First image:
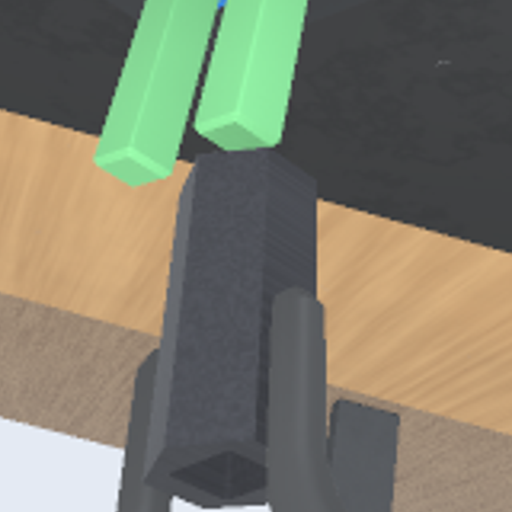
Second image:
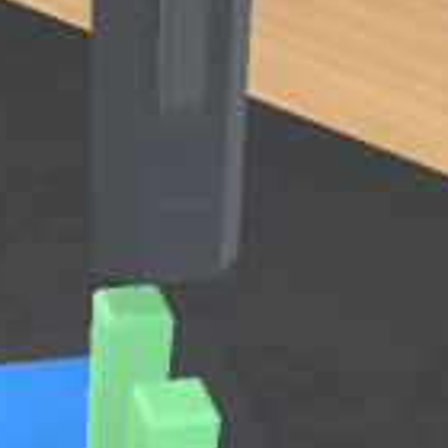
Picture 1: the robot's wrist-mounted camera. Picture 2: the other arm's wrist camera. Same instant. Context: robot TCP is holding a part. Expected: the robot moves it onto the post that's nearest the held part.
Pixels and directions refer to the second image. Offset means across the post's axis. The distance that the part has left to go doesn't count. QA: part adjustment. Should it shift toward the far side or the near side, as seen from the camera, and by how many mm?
Near side, 1.2 mm
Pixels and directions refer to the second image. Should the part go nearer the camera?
Yes
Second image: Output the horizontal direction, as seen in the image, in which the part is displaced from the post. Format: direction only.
right
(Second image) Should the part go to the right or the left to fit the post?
It should go to the left.
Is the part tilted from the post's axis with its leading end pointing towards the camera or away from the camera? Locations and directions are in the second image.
towards
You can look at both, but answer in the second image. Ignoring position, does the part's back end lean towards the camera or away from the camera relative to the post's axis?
away
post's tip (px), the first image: (235, 139)
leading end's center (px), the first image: (247, 185)
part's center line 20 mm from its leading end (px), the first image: (238, 324)
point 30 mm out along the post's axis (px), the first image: (184, 360)
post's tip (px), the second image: (133, 300)
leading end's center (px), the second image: (165, 262)
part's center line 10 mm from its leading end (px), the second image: (167, 186)
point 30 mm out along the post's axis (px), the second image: (150, 77)
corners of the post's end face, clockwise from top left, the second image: (99, 288), (155, 283), (168, 312), (111, 317)
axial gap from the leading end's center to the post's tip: 5.2 mm
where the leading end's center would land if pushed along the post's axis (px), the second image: (161, 297)
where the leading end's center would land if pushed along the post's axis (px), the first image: (254, 152)
